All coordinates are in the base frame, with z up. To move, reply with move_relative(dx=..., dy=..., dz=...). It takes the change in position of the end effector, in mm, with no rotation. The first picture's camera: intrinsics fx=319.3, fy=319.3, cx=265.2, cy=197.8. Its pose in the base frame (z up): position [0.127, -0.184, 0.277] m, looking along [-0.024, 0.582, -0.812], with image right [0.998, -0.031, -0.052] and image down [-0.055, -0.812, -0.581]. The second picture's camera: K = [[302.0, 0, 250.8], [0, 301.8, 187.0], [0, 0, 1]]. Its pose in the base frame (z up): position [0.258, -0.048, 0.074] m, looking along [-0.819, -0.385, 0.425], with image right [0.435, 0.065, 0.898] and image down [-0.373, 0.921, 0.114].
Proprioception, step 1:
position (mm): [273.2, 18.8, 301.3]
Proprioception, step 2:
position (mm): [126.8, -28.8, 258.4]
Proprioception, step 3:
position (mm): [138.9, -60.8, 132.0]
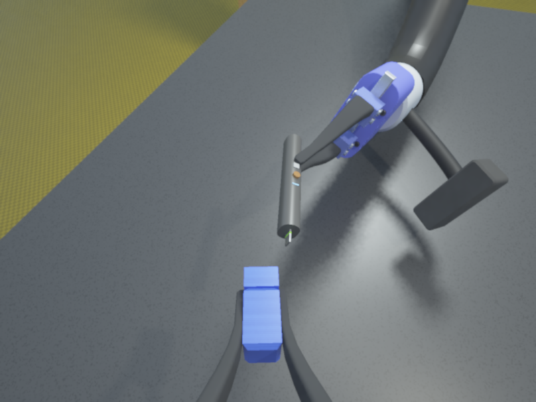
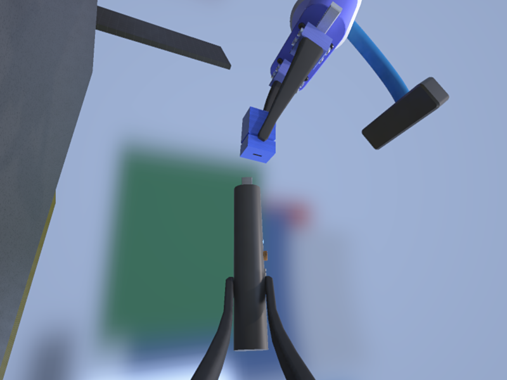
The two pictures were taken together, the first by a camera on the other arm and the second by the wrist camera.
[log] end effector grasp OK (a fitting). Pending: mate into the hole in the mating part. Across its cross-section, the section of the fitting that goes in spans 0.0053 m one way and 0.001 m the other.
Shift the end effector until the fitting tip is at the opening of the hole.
move_relative(dx=-12.6, dy=-22.2, dz=14.3)
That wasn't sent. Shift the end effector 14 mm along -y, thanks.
move_relative(dx=0.0, dy=-14.0, dz=0.0)
